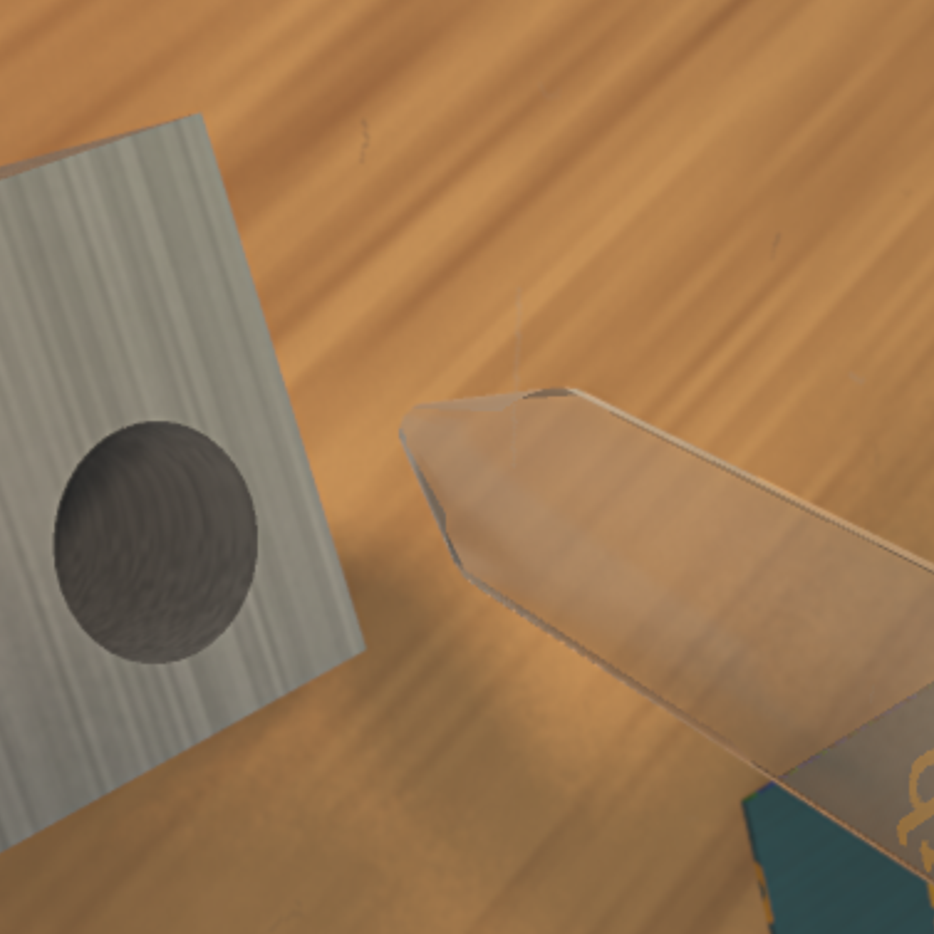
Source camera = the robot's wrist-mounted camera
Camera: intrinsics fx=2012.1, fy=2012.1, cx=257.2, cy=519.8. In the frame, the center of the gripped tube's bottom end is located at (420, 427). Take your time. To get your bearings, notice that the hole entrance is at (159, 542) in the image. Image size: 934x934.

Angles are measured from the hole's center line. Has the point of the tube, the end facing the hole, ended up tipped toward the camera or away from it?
Away from it
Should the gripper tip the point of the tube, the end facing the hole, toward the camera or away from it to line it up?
Toward the camera
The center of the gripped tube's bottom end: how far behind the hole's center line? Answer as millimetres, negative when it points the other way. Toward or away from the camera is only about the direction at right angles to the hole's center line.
7.5
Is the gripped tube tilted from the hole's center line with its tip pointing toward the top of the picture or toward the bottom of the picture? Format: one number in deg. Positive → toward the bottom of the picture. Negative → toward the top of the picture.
-21
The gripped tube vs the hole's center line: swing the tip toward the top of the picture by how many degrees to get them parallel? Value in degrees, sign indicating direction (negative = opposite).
-21
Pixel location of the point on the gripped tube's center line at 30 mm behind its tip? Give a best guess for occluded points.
(776, 630)
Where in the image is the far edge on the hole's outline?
(257, 540)
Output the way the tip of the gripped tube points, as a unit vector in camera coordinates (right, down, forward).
[-0.52, -0.37, 0.78]
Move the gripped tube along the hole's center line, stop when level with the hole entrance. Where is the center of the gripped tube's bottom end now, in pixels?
(252, 433)
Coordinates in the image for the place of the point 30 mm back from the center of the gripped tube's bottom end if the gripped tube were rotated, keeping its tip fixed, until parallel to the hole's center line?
(825, 412)
